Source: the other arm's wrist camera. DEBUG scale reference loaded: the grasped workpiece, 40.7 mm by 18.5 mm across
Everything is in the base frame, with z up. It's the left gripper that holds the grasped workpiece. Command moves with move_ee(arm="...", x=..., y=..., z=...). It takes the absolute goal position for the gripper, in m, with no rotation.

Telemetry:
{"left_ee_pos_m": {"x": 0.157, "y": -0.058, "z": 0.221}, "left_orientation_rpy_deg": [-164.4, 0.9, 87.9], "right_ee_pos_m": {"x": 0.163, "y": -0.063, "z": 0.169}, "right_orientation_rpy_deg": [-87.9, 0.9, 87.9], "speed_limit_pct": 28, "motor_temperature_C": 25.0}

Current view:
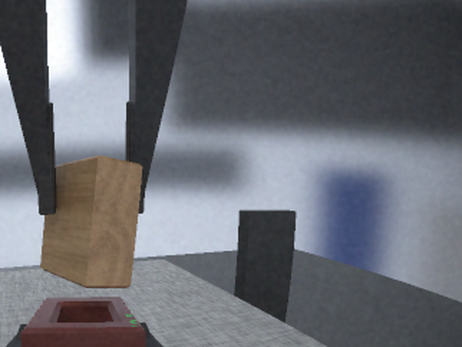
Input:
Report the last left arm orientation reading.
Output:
[-164.4, 0.9, 87.9]
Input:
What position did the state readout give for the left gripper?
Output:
{"x": 0.157, "y": -0.058, "z": 0.221}
